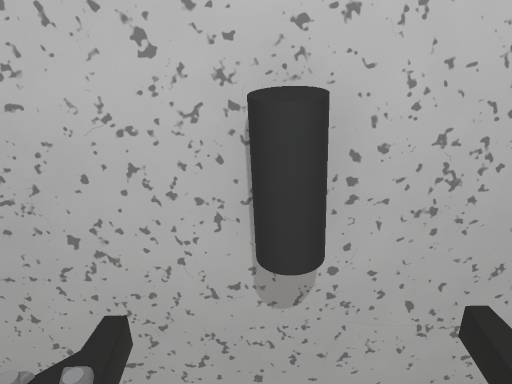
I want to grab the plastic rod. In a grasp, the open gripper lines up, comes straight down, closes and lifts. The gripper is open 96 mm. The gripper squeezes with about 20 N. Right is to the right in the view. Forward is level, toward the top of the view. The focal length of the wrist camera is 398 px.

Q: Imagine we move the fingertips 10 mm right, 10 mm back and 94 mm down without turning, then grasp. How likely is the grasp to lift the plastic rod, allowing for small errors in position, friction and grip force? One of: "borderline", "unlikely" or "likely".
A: likely

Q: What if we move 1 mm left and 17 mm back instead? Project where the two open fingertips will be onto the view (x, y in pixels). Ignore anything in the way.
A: (133, 373) and (445, 364)
